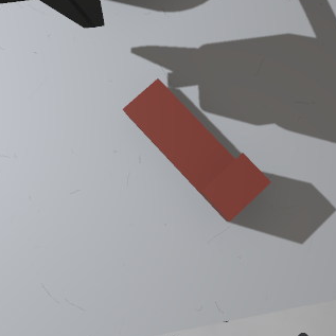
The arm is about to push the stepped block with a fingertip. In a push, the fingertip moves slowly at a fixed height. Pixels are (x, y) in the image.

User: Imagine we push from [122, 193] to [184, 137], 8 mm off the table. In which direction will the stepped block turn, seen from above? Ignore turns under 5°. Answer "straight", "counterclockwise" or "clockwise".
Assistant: clockwise
